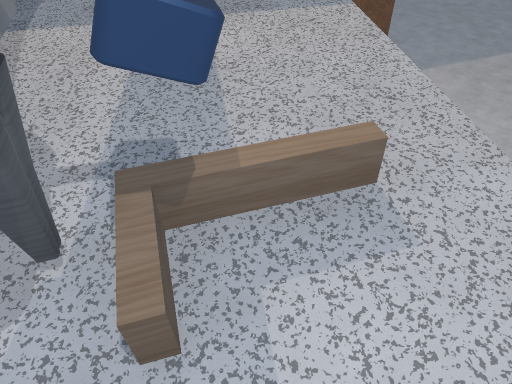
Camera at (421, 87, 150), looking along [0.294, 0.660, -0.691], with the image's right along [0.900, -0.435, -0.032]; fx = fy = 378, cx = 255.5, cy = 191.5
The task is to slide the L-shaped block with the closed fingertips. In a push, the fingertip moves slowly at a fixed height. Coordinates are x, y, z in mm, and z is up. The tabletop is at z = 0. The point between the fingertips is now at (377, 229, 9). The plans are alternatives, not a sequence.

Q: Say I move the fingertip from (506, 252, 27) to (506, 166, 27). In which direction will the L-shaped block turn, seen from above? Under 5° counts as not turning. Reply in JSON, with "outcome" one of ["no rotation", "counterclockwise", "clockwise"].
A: {"outcome": "clockwise"}

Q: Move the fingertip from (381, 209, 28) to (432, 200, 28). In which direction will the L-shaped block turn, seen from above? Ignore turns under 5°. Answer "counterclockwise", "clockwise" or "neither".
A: counterclockwise

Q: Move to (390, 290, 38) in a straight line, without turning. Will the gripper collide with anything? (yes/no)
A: no

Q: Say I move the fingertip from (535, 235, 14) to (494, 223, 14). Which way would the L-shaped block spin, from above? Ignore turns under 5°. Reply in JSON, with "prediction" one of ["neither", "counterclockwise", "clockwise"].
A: {"prediction": "clockwise"}

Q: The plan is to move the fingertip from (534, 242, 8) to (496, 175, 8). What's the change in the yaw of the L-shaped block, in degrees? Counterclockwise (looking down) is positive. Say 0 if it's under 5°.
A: -41

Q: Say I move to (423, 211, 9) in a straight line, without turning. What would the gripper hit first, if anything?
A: The L-shaped block
